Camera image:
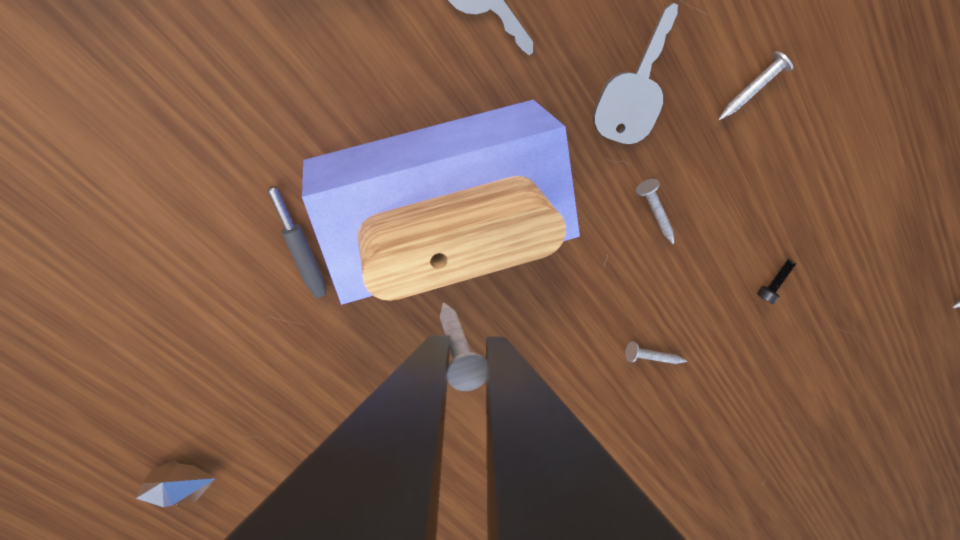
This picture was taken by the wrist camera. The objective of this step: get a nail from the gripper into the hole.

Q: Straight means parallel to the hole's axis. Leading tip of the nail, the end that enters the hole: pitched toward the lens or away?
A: Away
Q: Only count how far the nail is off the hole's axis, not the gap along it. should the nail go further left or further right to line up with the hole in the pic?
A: further right
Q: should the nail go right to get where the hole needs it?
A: yes
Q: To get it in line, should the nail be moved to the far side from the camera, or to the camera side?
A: To the far side from the camera, 1 mm.
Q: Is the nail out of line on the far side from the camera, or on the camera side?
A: On the camera side, 1 mm.
